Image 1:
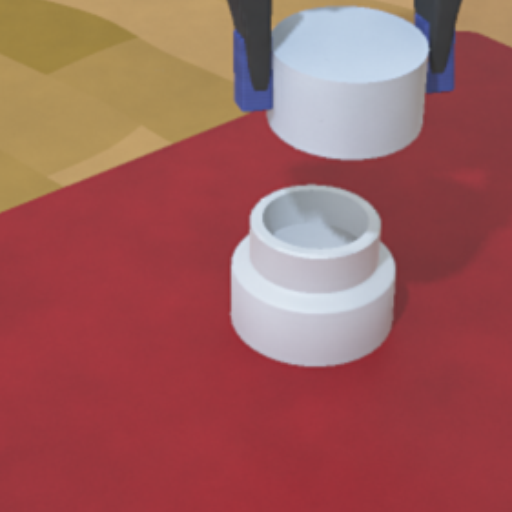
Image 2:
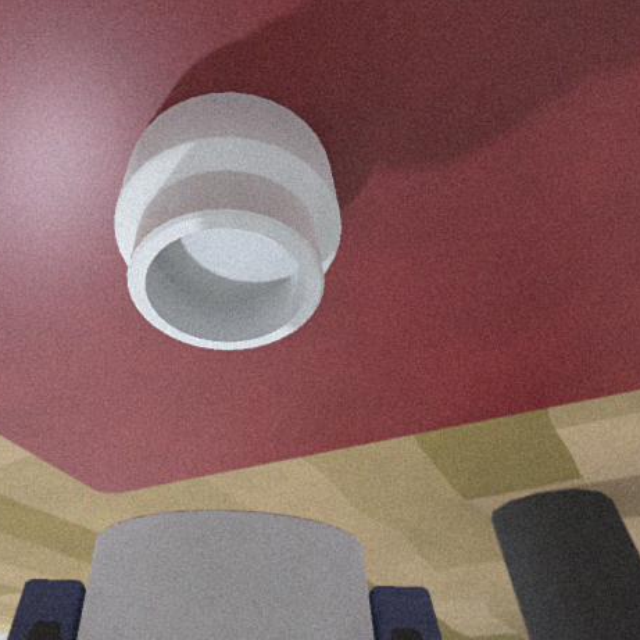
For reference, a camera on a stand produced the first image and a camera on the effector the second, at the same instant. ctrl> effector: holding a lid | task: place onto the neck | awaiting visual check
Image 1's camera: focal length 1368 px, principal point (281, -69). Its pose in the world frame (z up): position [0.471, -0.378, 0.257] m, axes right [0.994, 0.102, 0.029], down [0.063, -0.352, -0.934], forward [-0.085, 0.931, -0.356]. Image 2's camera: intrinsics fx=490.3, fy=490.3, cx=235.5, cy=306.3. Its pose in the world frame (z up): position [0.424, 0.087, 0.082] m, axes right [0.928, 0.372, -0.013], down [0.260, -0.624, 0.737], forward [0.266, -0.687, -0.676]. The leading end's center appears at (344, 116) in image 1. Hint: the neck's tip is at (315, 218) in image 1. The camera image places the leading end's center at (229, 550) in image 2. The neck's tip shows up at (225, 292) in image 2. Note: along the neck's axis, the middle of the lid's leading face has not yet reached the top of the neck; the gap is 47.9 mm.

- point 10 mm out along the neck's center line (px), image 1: (316, 192)
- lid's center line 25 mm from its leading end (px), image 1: (348, 45)
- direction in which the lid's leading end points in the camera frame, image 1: [-0.03, 0.91, 0.41]
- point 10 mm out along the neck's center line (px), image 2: (224, 326)
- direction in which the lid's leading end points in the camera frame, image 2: [0.02, -0.77, 0.64]
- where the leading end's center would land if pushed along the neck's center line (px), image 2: (233, 344)
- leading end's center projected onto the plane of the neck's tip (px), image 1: (337, 249)
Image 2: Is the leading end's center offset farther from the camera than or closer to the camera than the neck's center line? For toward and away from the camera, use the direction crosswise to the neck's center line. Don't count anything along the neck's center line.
farther
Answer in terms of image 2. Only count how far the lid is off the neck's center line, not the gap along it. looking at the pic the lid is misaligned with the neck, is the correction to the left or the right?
to the left
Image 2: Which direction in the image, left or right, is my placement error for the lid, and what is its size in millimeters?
Right, 2.1 mm
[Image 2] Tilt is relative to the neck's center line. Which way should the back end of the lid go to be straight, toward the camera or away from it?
Toward the camera, by 3°.
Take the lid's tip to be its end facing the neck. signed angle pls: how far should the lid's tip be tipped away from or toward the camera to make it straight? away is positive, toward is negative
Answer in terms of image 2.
+3°
